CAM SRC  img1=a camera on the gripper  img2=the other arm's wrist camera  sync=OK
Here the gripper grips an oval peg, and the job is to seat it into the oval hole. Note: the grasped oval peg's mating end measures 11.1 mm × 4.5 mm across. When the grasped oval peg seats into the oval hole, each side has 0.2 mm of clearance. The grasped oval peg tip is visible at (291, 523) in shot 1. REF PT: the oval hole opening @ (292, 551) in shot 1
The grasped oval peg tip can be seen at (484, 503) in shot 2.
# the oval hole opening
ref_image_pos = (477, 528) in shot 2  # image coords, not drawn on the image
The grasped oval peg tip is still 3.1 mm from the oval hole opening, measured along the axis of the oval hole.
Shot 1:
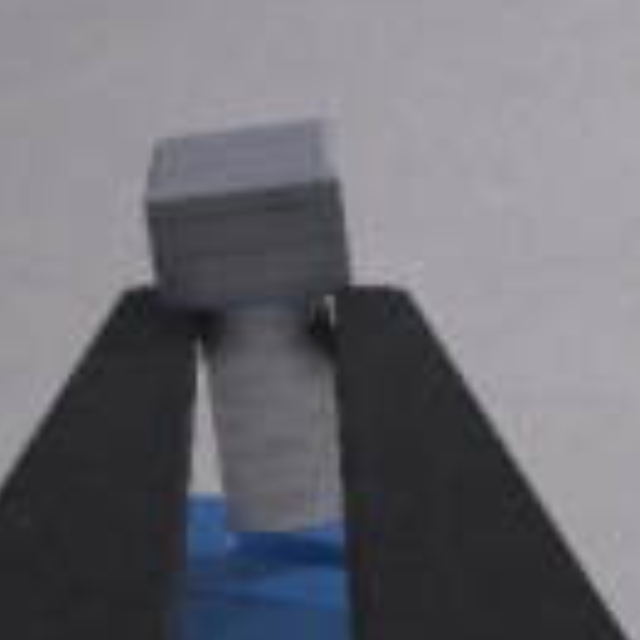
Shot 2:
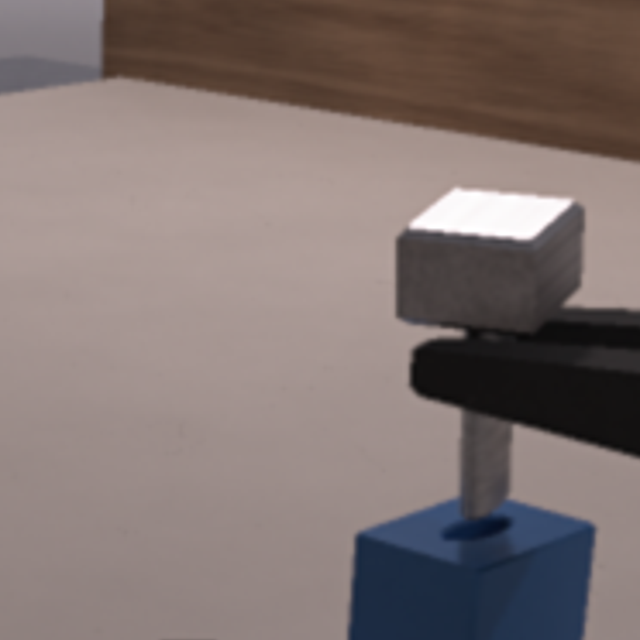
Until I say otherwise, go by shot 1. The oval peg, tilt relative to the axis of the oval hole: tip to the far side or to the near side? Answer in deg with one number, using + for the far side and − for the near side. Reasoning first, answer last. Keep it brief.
If it were straight, the oval peg would be seen about 62° from end-on
It's seen about 64° from end-on
Its rear end leans 64 - 62 = 2° to the far side, so its tip points to the near side
Answer: -2

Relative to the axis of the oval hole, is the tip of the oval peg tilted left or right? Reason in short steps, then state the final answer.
Tip at (291, 523)
30 mm back along its center line: (247, 196)
If it were straight, that would be at (292, 197)
The difference has a component of 45.7 px left
At about 12.23 px/mm, that's 45.7 / 12.23 = 3.7 mm
Its rear end leans asin(3.7 / 30) = 7° that way, so its tip points right
Answer: right

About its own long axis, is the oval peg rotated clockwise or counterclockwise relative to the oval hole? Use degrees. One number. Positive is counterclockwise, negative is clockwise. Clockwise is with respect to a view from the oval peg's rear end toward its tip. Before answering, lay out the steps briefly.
Across its tip, its midline runs from (235, 530) to (347, 517)
Matched to the oval hole, that would run from (237, 523) to (345, 524)
So it's rolled about 15° counterclockwise
Answer: 15
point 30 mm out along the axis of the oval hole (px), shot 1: (294, 230)
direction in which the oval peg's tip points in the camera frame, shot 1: [0.12, 0.93, 0.34]
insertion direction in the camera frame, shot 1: [0.00, 0.93, 0.37]
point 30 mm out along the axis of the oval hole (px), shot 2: (501, 268)
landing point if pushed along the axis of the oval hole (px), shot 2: (482, 529)
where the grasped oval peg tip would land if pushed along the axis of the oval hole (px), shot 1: (291, 555)
